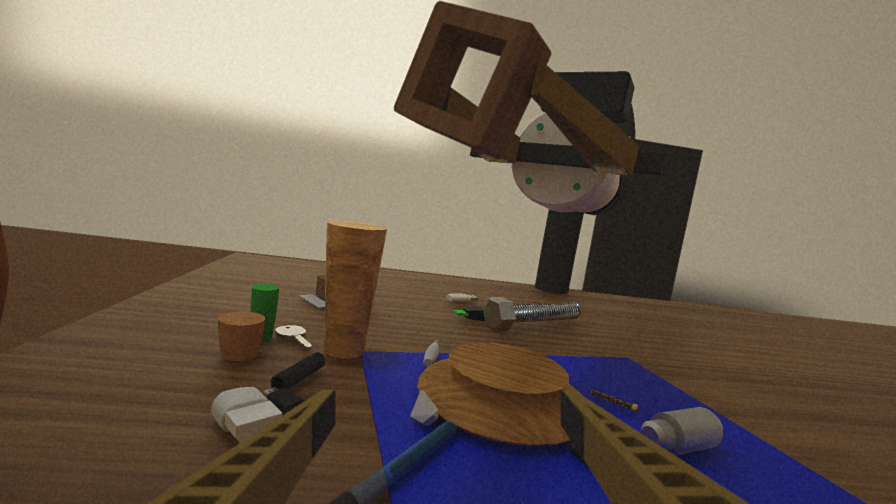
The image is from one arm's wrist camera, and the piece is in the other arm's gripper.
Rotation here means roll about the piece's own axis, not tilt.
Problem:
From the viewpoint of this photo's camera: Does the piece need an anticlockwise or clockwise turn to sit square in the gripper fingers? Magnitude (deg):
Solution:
16 degrees anticlockwise
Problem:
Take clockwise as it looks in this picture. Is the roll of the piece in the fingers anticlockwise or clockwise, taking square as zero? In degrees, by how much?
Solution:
16 degrees clockwise
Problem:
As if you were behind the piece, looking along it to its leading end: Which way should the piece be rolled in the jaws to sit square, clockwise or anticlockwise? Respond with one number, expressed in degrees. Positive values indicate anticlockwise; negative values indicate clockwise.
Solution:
-16
